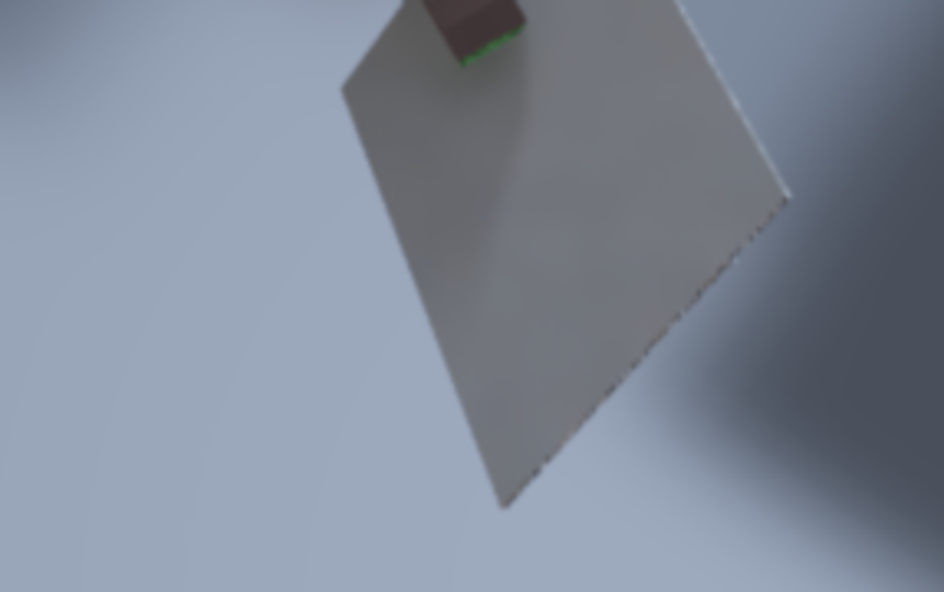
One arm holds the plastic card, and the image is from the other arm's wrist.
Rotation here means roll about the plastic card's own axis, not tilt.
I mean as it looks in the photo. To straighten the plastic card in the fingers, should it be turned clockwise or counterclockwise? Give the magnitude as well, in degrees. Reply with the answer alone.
28° clockwise
